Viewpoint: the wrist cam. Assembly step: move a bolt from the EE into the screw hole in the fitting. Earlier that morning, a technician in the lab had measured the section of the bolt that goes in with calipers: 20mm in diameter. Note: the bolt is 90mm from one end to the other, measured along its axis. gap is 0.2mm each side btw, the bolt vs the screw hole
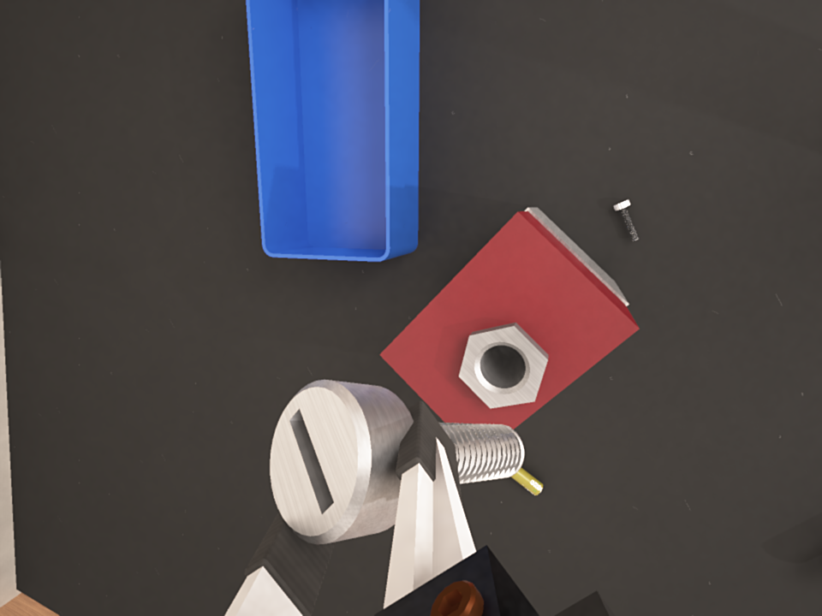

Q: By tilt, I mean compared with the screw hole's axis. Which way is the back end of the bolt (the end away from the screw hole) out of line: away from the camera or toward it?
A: Toward it
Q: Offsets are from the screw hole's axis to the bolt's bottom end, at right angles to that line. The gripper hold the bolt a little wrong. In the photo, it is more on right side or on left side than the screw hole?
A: Right side
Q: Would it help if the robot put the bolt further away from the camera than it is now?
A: No
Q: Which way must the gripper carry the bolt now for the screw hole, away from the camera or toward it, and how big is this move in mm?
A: Toward the camera, 18.9 mm.
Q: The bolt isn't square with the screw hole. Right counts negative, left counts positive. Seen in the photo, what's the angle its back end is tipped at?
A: 29°
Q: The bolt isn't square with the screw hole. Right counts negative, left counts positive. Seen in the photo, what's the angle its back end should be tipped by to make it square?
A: -29°
